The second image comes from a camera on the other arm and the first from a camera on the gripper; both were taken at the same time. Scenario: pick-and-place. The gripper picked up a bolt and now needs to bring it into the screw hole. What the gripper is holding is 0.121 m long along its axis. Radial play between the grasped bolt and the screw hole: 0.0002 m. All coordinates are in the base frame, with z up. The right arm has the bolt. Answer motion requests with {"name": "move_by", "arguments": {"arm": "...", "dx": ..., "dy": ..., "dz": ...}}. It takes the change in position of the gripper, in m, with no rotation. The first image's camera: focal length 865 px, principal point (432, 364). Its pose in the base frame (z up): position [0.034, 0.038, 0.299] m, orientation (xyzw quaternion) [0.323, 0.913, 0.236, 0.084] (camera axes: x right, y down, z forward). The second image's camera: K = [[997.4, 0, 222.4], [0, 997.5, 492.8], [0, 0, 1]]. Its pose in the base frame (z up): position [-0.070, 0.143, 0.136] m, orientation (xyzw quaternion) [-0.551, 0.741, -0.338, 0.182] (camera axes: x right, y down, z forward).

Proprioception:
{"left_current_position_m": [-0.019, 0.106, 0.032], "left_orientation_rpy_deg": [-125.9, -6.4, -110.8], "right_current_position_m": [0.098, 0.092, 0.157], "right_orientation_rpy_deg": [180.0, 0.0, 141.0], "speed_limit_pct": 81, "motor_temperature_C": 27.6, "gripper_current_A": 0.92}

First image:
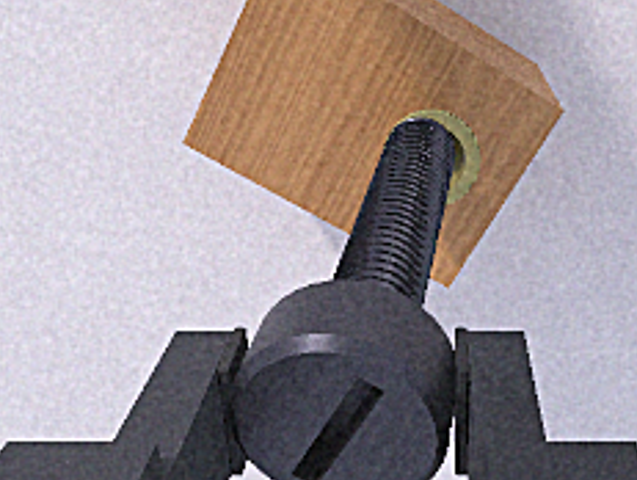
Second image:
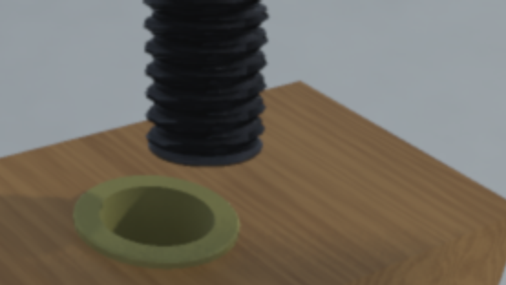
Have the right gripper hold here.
{"name": "move_by", "arguments": {"arm": "right", "dx": 0.000, "dy": 0.000, "dz": 0.000}}

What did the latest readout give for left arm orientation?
[-125.9, -6.4, -110.8]

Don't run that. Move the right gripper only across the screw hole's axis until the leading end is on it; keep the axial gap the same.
{"name": "move_by", "arguments": {"arm": "right", "dx": 0.002, "dy": 0.007, "dz": 0.000}}
